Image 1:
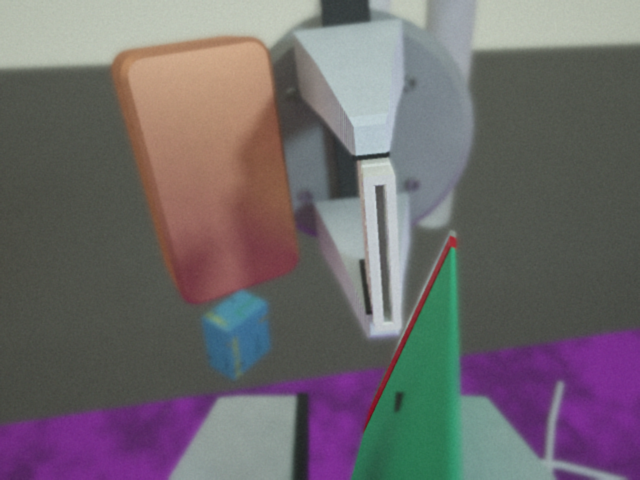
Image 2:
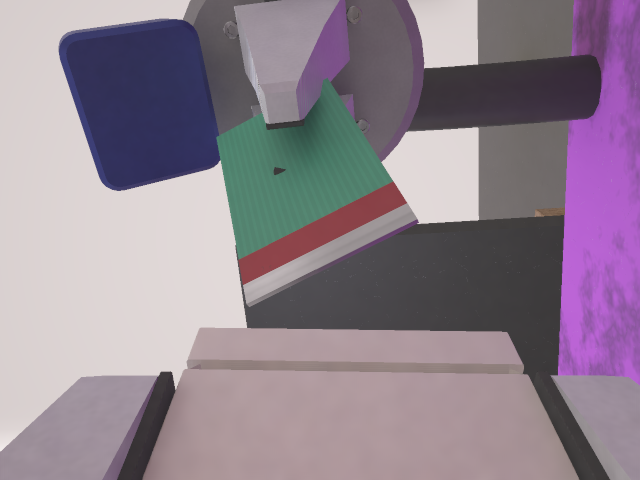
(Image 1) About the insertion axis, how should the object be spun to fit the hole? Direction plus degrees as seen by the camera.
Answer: CCW 25°
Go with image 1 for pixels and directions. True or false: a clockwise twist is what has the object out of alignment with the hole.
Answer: True
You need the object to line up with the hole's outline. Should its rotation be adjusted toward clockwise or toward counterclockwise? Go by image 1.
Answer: It should be adjusted toward counterclockwise.
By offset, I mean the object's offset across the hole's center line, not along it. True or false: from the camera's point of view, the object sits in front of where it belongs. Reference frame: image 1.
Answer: True
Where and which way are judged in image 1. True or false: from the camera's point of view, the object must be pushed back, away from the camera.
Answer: True
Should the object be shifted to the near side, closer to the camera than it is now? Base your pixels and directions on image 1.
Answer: No
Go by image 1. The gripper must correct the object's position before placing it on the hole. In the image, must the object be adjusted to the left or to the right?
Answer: To the left
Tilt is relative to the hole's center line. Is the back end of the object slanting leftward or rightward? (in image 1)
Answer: It slants leftward.
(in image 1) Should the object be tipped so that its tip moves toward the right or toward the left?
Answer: Its tip should move toward the left.
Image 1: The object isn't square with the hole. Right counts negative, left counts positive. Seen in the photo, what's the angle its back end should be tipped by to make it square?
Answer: -10°
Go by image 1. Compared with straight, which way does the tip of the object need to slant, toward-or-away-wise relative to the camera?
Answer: Toward the camera
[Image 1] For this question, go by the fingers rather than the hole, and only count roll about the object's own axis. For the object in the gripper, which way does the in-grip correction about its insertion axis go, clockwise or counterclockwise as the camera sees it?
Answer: counterclockwise
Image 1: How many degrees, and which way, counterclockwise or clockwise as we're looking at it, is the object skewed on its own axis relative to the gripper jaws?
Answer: 20 degrees clockwise
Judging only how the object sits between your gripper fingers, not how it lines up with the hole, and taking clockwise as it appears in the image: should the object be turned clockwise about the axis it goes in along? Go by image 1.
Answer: No
